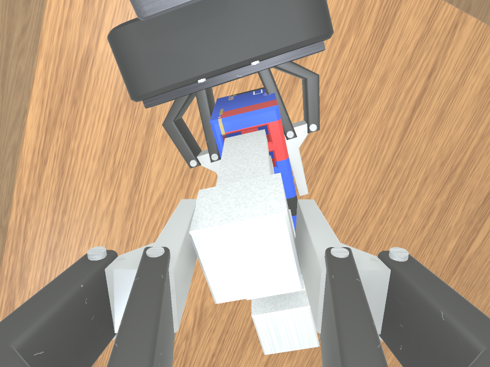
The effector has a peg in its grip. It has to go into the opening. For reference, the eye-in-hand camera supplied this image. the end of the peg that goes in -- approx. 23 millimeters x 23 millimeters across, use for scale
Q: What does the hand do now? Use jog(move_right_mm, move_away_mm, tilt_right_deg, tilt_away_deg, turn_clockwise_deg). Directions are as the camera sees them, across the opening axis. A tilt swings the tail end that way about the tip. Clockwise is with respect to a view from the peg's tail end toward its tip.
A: jog(0.1, 0.6, 0, 0, 0)

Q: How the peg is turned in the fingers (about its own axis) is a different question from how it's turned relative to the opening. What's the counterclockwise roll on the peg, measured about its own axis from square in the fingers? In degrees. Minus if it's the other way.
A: 14
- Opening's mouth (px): (249, 152)
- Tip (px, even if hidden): (249, 151)
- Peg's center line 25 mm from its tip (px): (249, 170)
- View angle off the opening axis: 22 deg
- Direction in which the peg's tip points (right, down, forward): [0.01, -0.46, 0.89]
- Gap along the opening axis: 1.0 mm
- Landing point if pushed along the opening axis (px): (249, 151)
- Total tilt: 0 deg
